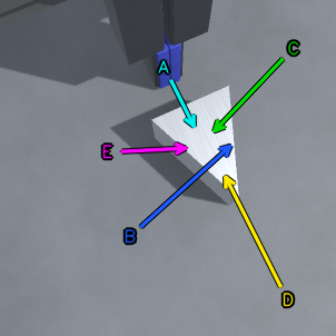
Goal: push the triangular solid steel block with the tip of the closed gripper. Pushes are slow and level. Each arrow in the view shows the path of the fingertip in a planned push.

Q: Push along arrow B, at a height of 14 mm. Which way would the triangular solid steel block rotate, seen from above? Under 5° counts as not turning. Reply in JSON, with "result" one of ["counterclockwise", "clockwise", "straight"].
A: {"result": "counterclockwise"}
